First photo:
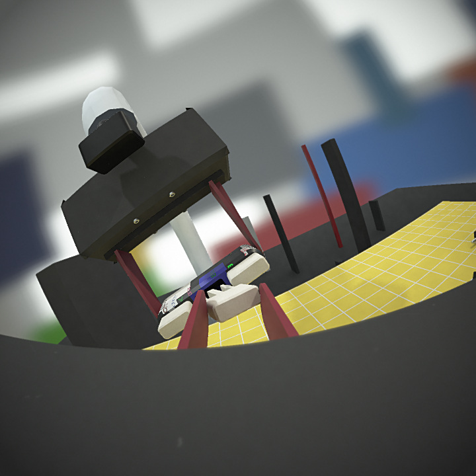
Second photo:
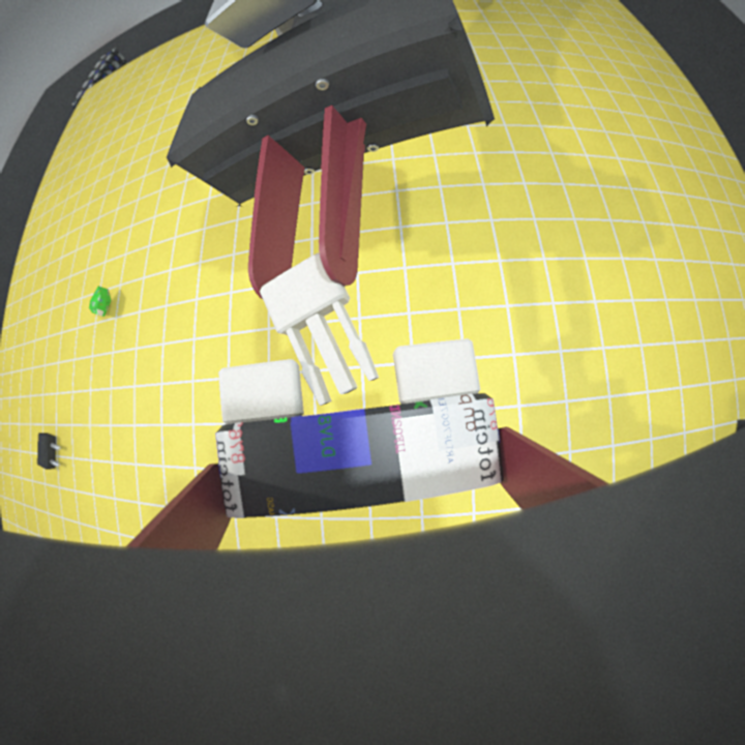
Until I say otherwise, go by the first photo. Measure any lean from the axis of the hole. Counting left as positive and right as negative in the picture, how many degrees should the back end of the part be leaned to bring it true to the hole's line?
16.0°
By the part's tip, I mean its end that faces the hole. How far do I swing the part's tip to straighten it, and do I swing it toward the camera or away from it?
9.4°, toward the camera
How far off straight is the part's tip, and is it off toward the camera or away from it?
9.4°, away from the camera
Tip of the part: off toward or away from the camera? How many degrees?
Away, 9.4°
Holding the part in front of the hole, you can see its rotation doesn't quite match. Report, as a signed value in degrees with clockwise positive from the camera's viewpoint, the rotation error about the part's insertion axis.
+16.0 degrees
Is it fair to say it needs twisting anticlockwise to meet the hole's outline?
Yes
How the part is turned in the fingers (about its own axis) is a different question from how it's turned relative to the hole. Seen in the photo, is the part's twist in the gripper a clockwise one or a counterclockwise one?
It's a counterclockwise twist.
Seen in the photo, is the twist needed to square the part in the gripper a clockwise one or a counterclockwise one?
It's a clockwise twist.
